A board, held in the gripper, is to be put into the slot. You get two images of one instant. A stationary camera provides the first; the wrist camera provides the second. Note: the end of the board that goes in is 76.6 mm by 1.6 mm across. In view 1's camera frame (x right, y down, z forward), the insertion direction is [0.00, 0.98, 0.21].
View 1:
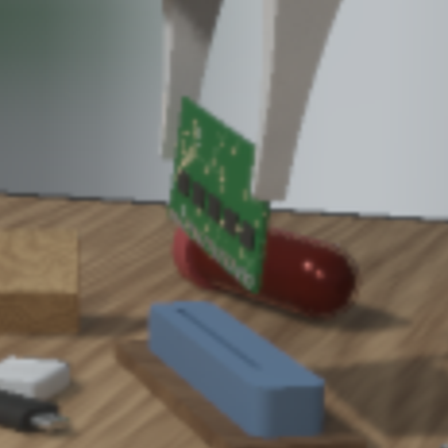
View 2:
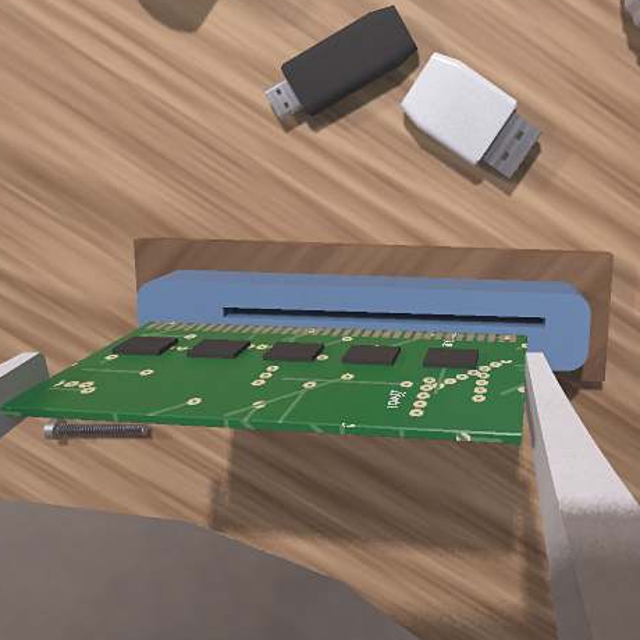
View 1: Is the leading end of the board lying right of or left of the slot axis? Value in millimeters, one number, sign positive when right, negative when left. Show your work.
Leading end at [210, 253], slot at [216, 337]
Gap along the axis ≈ 24.4 mm
Pushed straight in, it lands at [208, 342]
Its miss has a component of 8.2 px left
Scale that way ≈ 3.72 px/mm
Offset = 8.2 / 3.72 = 2.2 mm
Answer: -2.2
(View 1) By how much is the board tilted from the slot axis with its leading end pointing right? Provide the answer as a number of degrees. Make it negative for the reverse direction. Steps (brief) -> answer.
Leading end at [210, 253]
30 mm back along its center line: [224, 143]
If it were straight, that would be at [213, 141]
The difference has a component of 11.8 px right
At about 3.82 px/mm, that's 11.8 / 3.82 = 3.1 mm
Its rear end leans asin(3.1 / 30) = 6° that way, so its leading end points left
Answer: -6
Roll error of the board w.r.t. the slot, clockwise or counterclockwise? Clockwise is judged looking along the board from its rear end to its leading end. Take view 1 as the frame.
Counterclockwise
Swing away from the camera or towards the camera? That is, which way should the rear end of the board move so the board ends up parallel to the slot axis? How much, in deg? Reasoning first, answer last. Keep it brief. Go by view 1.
If it were straight, the board would be seen about 80° from end-on
It's seen about 76° from end-on
Its rear end leans 80 - 76 = 4° towards the camera, so its leading end points away from the camera
Answer: Away, 4°
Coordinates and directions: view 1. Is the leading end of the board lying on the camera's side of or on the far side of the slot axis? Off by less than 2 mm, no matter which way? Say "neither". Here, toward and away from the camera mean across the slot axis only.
Camera's side
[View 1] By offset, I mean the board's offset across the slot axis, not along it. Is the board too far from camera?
No
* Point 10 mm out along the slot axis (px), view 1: [217, 301]
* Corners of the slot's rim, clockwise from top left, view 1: [176, 310], [184, 309], [262, 367], [253, 368]
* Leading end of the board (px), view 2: [332, 331]
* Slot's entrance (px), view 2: [383, 317]
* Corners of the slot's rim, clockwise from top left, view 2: [226, 307], [542, 317], [541, 327], [226, 317]
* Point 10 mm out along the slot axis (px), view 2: [376, 330]
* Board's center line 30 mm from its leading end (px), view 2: [262, 408]
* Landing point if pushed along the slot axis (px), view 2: [358, 300]
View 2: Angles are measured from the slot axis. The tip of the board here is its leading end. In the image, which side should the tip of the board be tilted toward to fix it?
Left
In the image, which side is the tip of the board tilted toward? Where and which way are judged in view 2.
Right
